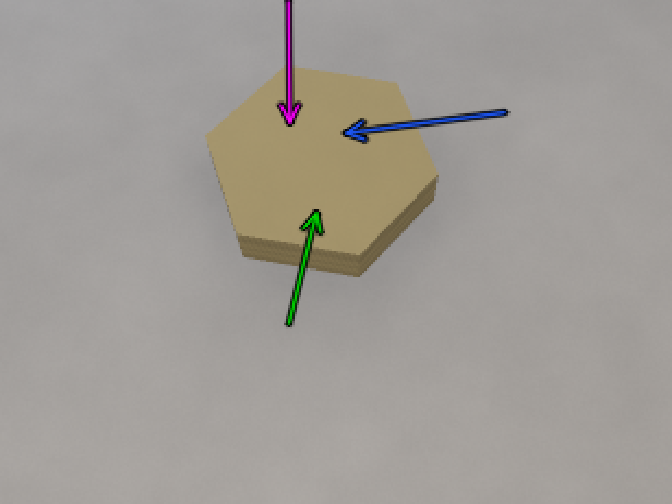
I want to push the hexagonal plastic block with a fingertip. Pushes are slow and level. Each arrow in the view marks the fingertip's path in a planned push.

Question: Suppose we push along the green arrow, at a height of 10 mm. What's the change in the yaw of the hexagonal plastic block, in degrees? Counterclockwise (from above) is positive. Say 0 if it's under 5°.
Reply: 0
